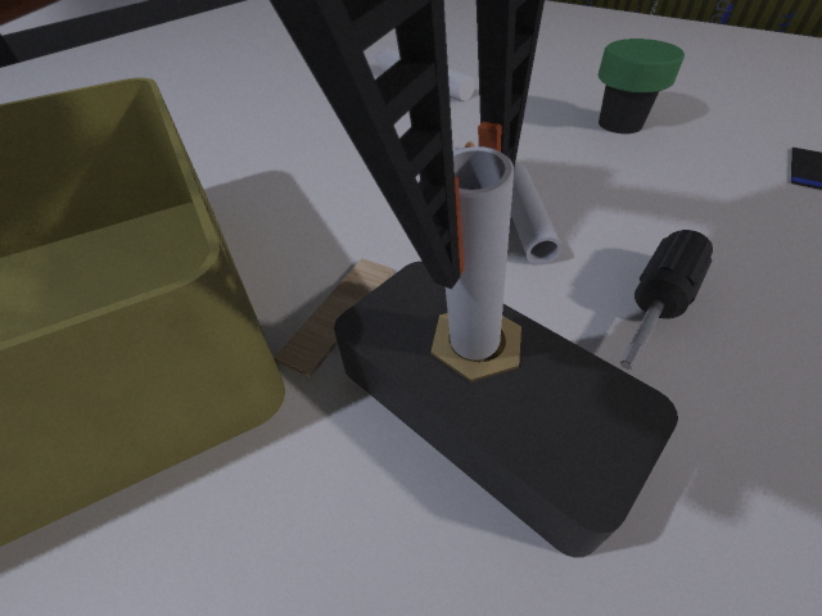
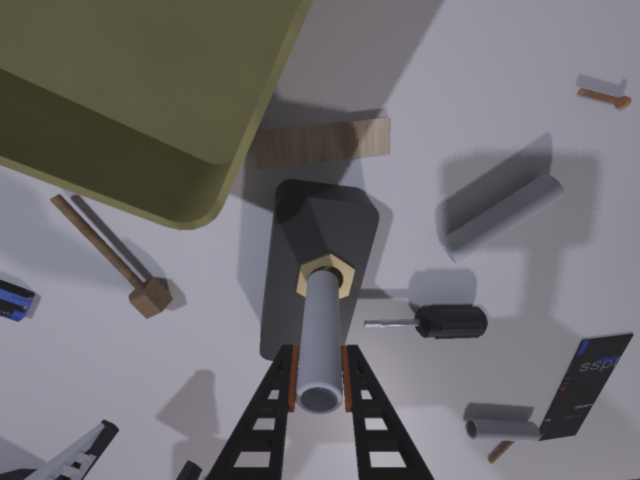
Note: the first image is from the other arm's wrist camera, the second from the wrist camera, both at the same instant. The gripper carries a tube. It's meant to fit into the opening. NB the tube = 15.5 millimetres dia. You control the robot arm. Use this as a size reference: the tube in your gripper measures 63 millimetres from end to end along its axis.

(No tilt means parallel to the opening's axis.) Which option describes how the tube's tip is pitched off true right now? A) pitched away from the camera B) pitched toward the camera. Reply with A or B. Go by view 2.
A
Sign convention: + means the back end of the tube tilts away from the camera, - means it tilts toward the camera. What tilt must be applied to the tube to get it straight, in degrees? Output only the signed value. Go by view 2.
+2
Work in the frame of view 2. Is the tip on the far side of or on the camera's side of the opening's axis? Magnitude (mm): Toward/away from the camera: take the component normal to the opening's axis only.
camera's side, 0.4 mm
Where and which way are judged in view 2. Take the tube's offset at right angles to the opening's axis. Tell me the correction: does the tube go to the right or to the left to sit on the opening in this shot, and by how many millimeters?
To the right, 1.6 millimeters
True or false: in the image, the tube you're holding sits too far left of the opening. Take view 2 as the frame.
True
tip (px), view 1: [475, 338]
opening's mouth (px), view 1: [477, 338]
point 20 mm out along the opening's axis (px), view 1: [482, 295]
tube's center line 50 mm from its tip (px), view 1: [474, 220]
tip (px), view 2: [322, 283]
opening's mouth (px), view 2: [325, 281]
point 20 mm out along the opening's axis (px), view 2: [331, 307]
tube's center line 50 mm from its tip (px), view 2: [320, 366]
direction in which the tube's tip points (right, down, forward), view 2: [0.03, -0.47, 0.88]
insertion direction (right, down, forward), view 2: [-0.12, -0.47, 0.87]
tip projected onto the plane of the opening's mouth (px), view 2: [322, 281]
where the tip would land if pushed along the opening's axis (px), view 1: [474, 342]
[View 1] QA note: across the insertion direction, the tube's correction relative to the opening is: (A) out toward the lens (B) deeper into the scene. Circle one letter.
B
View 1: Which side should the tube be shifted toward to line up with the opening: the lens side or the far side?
the far side
